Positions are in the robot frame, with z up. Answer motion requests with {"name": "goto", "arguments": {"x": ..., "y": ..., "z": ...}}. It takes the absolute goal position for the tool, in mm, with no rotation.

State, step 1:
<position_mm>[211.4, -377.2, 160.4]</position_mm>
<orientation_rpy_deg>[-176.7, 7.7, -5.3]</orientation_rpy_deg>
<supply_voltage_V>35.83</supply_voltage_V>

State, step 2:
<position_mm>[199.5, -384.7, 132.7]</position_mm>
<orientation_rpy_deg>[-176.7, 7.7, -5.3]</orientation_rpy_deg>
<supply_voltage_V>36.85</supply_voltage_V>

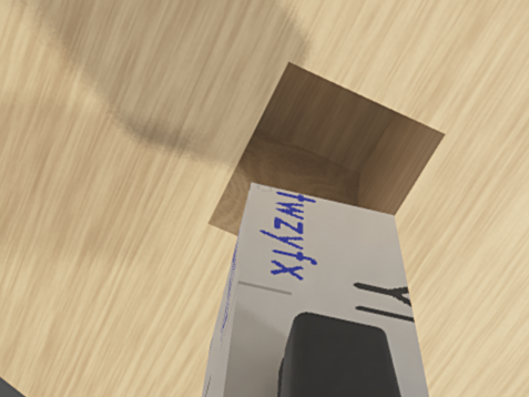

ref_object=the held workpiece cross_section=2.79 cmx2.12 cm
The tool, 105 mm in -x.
{"name": "goto", "arguments": {"x": 94.5, "y": -384.7, "z": 132.7}}

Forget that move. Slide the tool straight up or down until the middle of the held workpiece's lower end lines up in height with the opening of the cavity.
{"name": "goto", "arguments": {"x": 199.5, "y": -384.7, "z": 107.2}}
